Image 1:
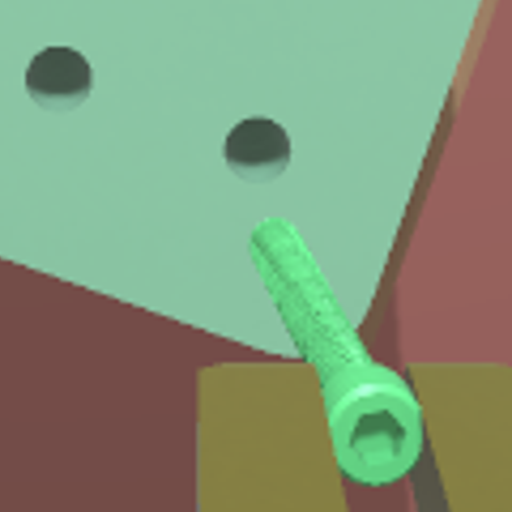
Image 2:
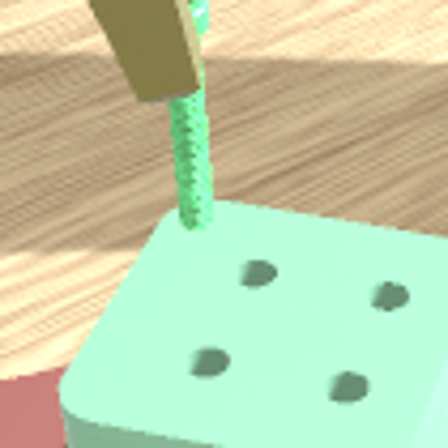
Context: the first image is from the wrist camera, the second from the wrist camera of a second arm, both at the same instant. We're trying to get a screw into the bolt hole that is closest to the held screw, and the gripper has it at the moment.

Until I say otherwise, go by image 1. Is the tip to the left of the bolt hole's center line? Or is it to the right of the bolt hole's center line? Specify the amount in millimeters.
0.5 mm left
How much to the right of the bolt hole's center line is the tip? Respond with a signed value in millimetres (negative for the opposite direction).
-0.5
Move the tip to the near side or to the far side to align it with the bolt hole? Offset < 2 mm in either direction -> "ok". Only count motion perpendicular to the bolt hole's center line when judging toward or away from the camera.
ok
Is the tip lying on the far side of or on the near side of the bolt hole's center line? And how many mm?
0.6 mm to the near side
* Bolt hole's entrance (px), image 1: [257, 150]
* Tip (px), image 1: [274, 243]
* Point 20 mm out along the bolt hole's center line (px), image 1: [294, 281]
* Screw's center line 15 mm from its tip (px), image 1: [335, 358]
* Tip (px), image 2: [197, 220]
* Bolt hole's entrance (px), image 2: [207, 362]
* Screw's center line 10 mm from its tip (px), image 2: [189, 131]
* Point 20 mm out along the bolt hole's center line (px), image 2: [188, 186]
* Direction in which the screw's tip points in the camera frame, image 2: [-0.07, 0.70, 0.71]
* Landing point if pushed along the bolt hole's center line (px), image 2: [211, 357]
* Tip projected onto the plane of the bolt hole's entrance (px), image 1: [247, 143]
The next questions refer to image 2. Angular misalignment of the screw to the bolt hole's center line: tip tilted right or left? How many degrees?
0.5° left
